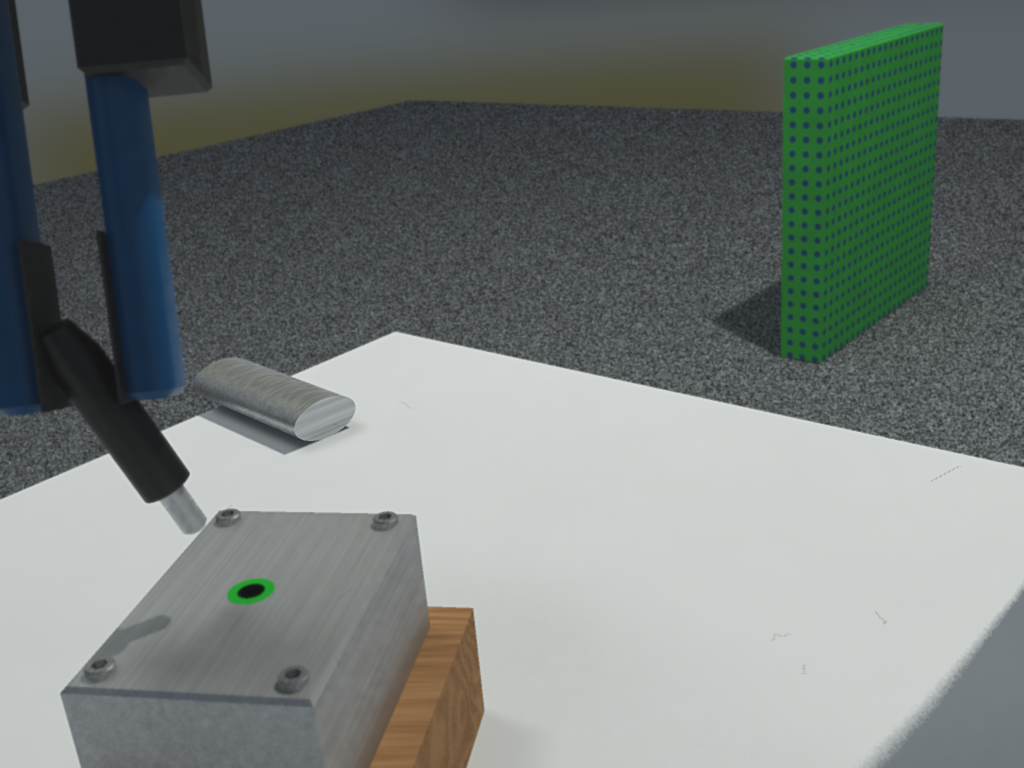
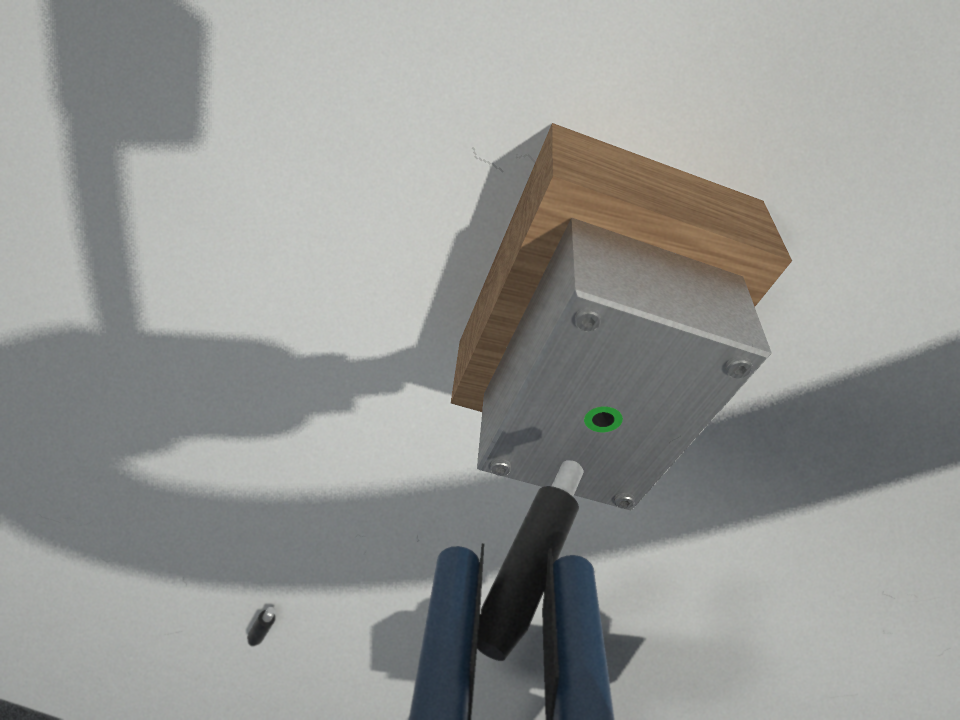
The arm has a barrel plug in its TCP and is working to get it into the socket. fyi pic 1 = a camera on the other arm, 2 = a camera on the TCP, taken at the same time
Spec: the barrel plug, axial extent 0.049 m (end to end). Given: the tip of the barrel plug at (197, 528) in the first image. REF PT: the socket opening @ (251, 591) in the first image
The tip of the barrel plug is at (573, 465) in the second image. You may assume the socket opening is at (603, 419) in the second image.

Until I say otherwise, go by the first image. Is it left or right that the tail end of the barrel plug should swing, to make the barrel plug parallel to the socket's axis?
Right

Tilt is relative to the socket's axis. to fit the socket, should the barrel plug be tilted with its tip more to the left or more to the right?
left
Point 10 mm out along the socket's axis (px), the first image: (242, 549)
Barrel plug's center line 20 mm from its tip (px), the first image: (141, 450)
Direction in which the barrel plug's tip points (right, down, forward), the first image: [0.43, 0.81, 0.41]
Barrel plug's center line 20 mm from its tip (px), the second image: (543, 532)
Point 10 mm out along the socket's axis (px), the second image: (605, 449)
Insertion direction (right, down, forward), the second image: [0.07, -0.68, 0.73]
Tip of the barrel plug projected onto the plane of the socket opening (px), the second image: (571, 417)
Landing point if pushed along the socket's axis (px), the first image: (211, 596)

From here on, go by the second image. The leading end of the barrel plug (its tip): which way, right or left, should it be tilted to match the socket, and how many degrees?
Left, 21°

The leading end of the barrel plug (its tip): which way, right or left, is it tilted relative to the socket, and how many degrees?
Right, 21°
